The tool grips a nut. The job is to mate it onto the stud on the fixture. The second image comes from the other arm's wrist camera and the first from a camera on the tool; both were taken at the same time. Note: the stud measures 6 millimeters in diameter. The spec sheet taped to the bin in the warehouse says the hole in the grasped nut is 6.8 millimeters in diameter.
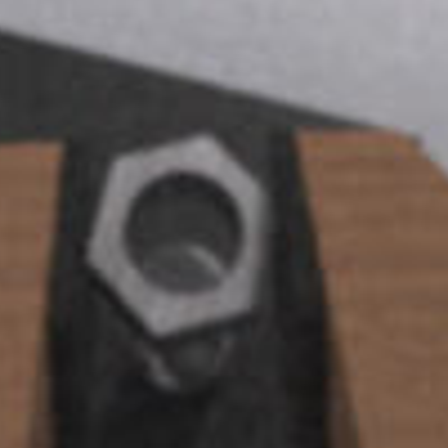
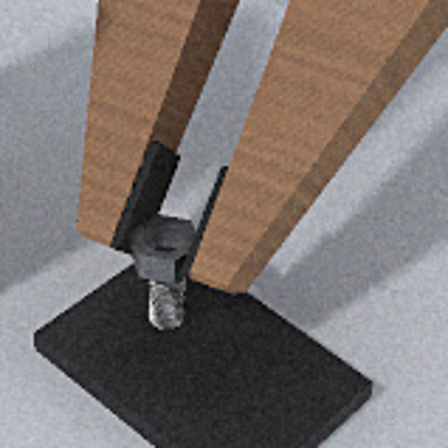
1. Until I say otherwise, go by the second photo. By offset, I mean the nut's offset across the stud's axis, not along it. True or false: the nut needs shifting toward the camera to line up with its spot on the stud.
False
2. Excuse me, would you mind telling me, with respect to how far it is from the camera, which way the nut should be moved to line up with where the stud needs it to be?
Farther from the camera
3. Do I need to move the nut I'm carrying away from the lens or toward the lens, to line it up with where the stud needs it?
I need to move it away from the lens.
